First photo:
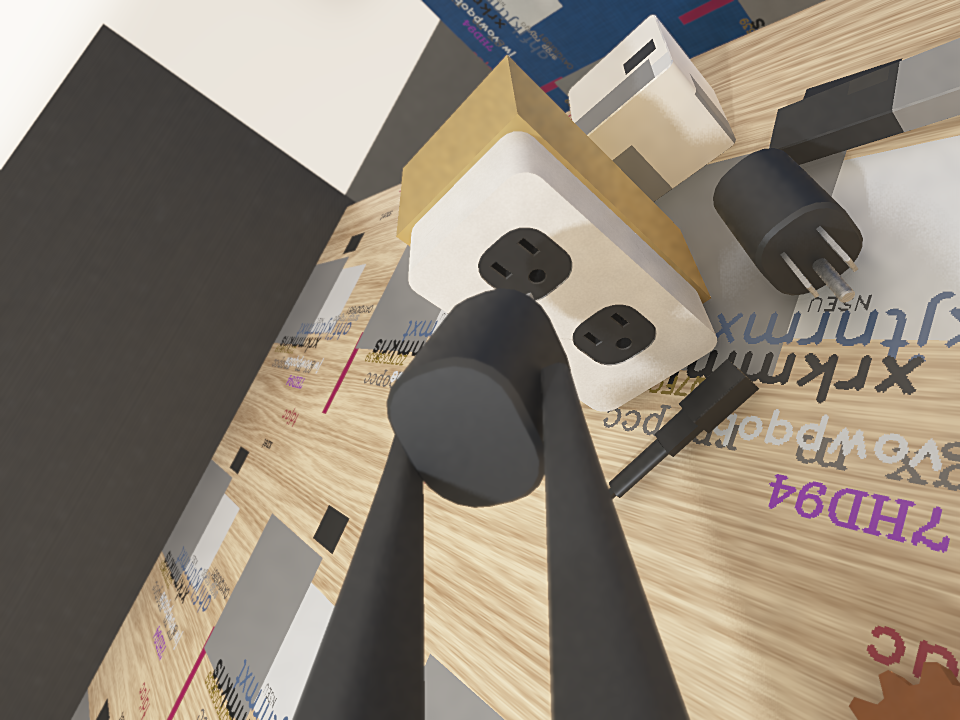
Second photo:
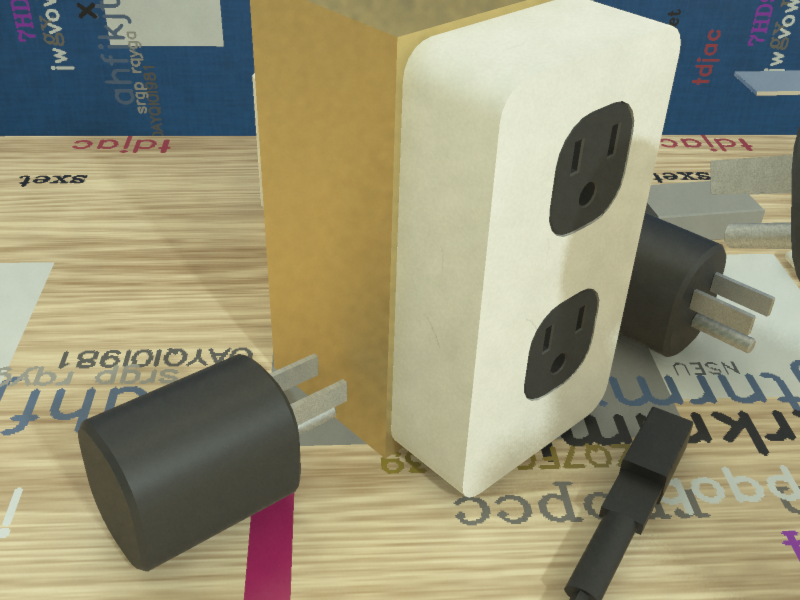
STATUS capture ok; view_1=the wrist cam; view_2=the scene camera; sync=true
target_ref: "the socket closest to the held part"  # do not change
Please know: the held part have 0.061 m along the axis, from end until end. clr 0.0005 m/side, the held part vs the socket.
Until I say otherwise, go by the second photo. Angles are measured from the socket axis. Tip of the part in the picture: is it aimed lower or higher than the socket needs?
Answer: lower

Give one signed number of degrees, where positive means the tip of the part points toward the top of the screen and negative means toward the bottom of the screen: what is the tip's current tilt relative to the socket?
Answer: -22

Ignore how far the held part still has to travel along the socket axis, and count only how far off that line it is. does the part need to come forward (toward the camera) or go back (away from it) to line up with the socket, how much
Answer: back, 3.1 mm

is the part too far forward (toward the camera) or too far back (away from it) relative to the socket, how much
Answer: too far forward, 3.1 mm

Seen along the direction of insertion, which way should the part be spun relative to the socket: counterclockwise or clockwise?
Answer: It should be spun counterclockwise.

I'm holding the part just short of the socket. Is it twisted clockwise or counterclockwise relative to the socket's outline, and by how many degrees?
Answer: Clockwise, 18 degrees.

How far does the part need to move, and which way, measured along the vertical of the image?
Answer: 4.6 mm toward the bottom

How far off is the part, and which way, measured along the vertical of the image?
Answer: 4.6 mm toward the top

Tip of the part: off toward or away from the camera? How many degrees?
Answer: Away, 11°

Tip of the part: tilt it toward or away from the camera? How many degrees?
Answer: Toward, 11°
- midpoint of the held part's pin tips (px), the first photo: [520, 324]
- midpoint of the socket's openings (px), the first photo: [525, 267]
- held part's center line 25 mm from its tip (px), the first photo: [501, 363]
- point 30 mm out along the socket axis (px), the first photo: [534, 329]
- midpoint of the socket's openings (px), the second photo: [592, 170]
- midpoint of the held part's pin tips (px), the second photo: [729, 205]
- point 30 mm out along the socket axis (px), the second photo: [714, 225]
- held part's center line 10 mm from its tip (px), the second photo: [779, 203]
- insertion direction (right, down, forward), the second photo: [-0.68, -0.44, 0.59]
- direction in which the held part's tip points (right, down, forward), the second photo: [-0.65, -0.05, 0.76]
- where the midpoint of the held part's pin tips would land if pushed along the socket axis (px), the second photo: [595, 147]
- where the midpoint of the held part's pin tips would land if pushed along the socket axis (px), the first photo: [512, 259]
